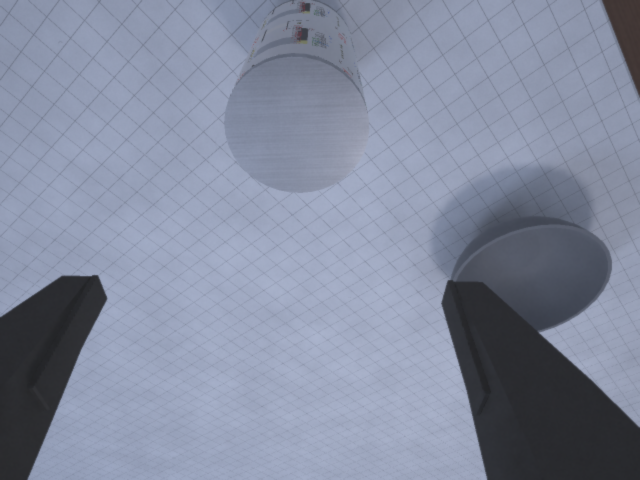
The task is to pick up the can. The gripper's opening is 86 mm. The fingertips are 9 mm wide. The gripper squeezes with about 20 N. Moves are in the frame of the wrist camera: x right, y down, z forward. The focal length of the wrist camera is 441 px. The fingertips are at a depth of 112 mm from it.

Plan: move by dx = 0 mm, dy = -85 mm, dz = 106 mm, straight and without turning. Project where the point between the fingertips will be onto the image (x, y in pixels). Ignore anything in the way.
(296, 93)

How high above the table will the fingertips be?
95 mm

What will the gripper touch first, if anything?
Nothing
